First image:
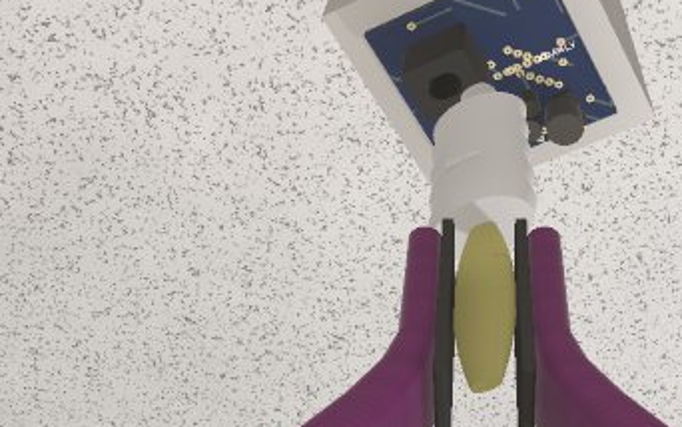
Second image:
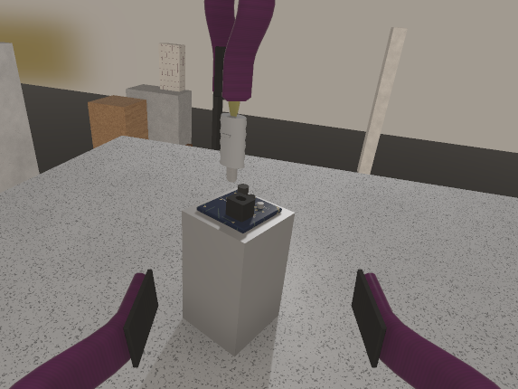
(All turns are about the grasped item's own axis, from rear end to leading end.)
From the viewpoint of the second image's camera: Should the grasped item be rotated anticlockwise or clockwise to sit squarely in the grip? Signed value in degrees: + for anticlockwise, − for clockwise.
-27.6
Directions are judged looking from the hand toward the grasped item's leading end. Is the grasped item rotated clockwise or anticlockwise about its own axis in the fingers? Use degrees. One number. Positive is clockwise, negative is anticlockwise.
-27.6
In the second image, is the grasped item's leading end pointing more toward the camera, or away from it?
away
